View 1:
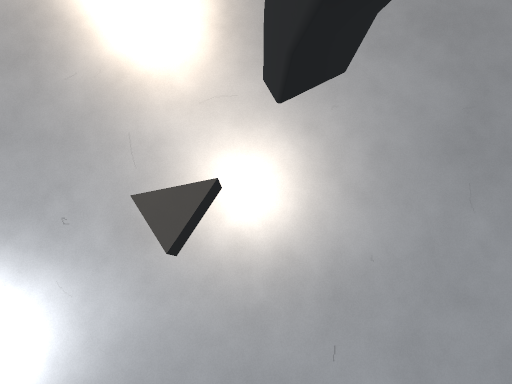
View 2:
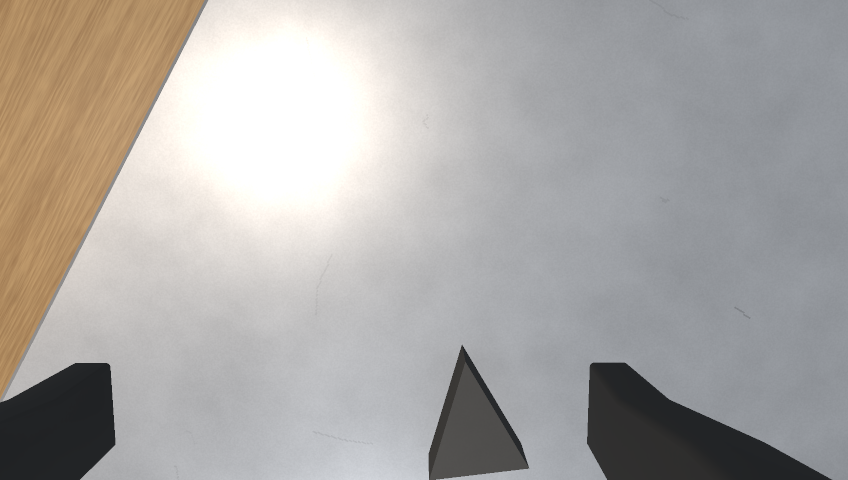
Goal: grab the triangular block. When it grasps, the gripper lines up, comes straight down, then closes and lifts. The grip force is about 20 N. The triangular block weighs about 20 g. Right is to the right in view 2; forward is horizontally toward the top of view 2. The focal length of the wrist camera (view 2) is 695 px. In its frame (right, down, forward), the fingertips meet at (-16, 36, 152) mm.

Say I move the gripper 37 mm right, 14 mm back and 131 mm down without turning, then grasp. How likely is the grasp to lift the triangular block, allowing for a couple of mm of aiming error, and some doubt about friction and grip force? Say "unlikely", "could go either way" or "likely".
unlikely

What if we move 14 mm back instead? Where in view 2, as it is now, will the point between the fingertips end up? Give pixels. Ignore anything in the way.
(351, 465)

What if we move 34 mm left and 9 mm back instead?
(195, 444)
